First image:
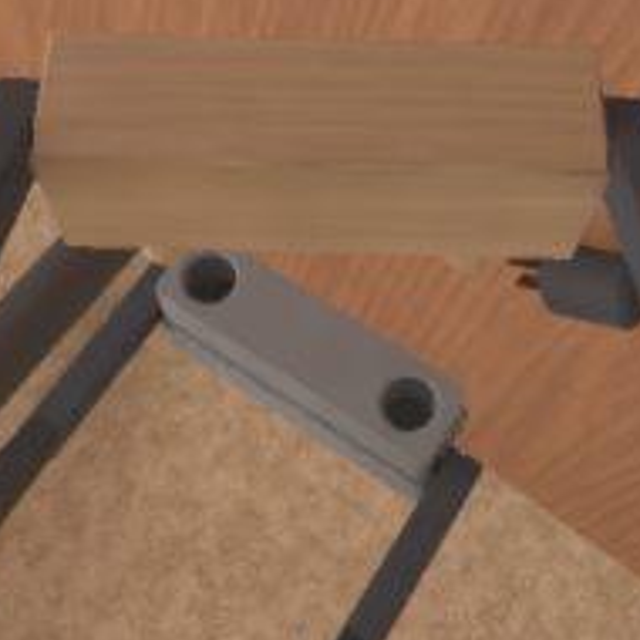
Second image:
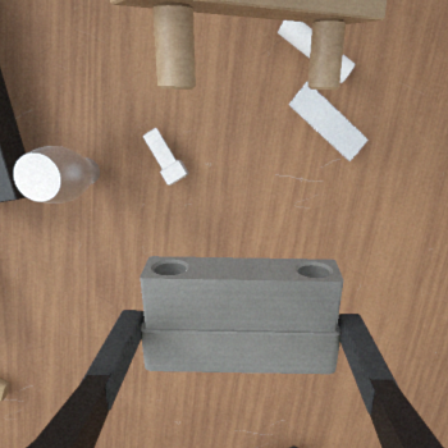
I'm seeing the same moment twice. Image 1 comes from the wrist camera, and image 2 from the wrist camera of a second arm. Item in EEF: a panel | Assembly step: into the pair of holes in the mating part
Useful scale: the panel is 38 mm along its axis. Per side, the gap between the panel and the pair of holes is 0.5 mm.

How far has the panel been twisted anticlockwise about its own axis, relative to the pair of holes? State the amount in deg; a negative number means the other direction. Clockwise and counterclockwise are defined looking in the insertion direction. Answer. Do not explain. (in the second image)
32

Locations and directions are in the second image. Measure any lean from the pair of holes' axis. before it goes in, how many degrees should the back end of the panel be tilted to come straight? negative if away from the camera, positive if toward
+4°

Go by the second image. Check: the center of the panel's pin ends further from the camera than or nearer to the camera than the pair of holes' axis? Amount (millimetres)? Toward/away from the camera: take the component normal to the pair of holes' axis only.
2.0 mm further

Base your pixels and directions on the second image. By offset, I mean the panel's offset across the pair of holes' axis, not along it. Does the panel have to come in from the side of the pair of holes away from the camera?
Yes
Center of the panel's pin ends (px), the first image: (320,242)
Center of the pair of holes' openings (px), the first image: (307,338)
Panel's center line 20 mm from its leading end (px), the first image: (320,175)
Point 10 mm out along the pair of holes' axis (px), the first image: (305,321)
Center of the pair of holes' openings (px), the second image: (242,268)
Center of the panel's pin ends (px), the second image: (256,89)
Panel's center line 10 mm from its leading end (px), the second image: (258,39)
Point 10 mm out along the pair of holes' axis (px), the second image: (242,234)
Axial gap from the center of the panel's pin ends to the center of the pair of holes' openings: 45.1 mm
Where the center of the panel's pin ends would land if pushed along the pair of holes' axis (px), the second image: (251,265)
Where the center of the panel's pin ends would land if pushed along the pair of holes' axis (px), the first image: (327,337)

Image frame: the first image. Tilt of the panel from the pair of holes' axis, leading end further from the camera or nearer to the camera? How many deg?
3° nearer

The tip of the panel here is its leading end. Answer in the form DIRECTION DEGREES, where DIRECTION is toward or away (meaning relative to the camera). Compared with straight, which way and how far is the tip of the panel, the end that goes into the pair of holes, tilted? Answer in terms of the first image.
toward 3
